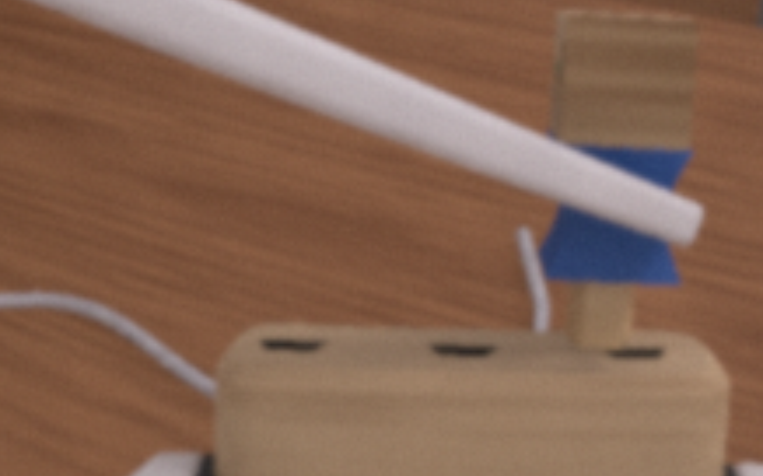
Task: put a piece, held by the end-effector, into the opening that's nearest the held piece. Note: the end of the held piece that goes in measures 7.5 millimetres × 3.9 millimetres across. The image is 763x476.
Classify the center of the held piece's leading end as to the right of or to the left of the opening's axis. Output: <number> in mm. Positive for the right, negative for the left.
-3.9
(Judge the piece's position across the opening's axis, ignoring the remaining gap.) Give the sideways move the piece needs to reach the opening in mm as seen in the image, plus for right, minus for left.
+3.9 mm
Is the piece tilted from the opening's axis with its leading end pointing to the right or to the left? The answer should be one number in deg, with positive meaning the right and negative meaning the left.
-2
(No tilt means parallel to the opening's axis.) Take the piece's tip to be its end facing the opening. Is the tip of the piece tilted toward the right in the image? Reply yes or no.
no
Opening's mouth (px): [634, 352]
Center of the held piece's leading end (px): [599, 344]
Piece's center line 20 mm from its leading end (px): [614, 167]
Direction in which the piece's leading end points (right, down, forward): [-0.06, 1.00, 0.05]
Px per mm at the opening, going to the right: 9.0
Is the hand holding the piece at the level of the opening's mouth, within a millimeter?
Yes
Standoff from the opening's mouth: 0.6 mm
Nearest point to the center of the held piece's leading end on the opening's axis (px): [634, 347]
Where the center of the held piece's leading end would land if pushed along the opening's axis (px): [599, 350]
